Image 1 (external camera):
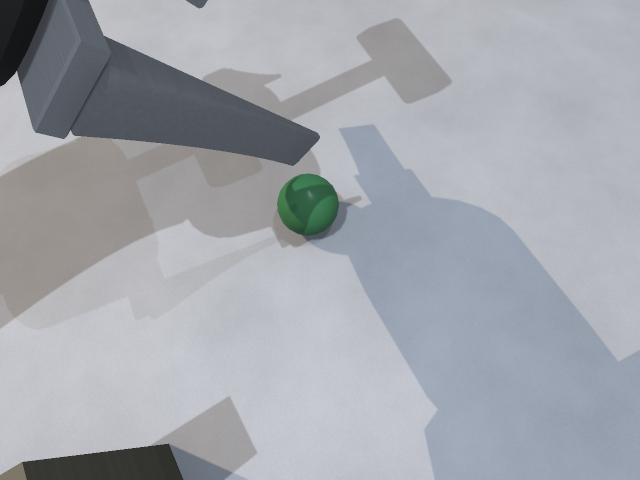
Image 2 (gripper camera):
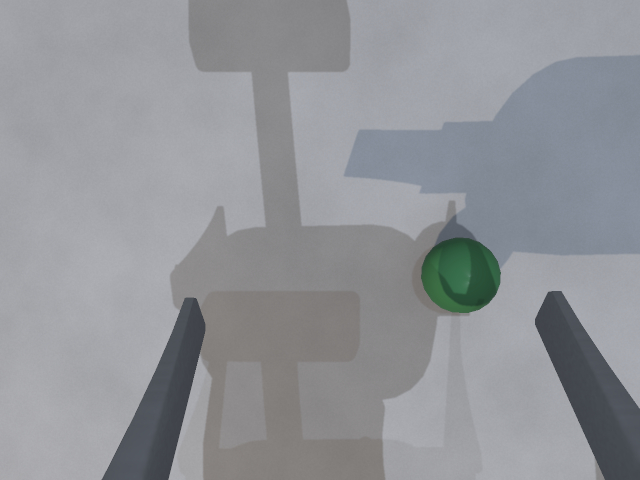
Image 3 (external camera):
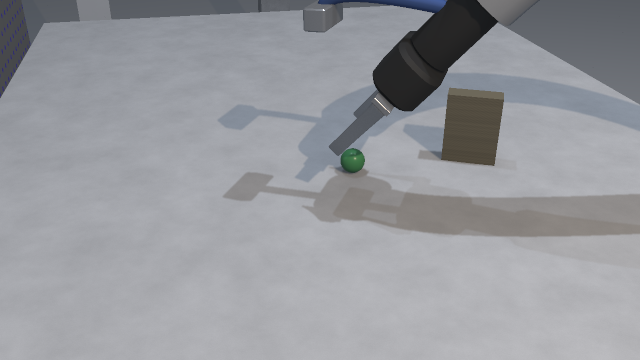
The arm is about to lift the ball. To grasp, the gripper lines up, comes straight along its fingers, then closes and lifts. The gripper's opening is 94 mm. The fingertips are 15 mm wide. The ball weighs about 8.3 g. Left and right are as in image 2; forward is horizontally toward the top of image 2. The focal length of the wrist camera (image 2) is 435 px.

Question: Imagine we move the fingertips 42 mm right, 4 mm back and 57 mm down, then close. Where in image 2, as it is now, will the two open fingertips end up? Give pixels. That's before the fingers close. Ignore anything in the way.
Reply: (345, 295) and (579, 290)

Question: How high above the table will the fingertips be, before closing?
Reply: 11 mm

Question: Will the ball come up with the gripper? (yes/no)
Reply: yes
